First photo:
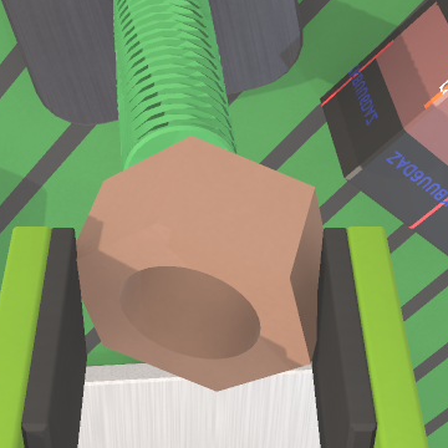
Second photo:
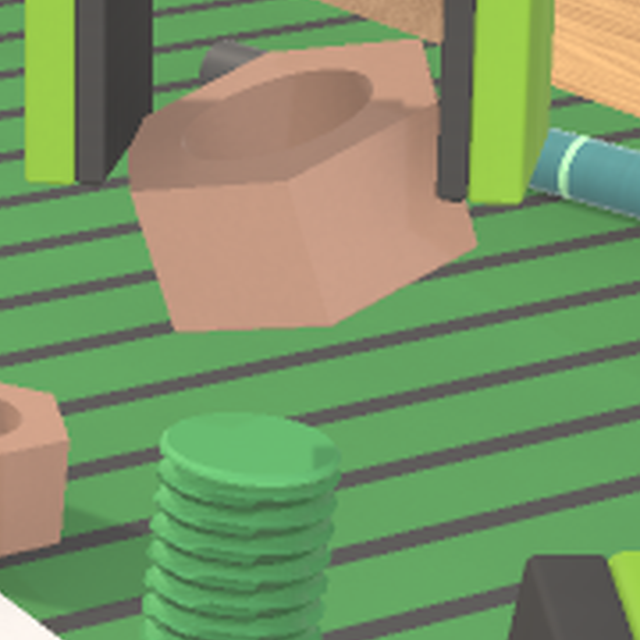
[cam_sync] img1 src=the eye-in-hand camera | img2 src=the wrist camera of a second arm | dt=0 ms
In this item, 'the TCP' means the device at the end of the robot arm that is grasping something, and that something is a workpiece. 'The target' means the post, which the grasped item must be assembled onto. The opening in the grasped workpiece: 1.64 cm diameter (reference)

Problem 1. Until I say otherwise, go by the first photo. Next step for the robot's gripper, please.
Swing the workpiece's back end 21° right and 7° toward the camera, pivoting on its leading end. Move the workpiece 3.9 mm left and 3.9 mm away from the camera. Then push it straight on.
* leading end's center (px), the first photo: (219, 226)
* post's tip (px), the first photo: (181, 175)
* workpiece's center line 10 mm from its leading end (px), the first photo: (197, 290)
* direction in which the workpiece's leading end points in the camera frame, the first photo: [0.26, -0.74, 0.62]
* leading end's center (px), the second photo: (319, 256)
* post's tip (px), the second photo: (251, 443)
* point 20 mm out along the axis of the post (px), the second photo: (275, 222)
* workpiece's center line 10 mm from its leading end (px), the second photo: (288, 152)
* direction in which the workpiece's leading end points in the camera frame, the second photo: [0.36, 0.84, 0.41]
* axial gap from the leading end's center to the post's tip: 16.1 mm
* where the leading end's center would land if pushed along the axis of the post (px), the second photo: (299, 432)
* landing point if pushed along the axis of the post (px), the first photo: (207, 147)
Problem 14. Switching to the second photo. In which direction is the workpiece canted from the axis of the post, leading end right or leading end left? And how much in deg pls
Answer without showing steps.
right, 21°
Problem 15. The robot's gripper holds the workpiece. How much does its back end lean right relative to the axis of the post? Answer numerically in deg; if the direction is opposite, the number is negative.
-21
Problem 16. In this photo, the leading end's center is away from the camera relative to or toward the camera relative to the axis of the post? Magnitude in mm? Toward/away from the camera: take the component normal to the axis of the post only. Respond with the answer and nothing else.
away, 3.8 mm
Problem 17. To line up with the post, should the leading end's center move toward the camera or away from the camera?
toward
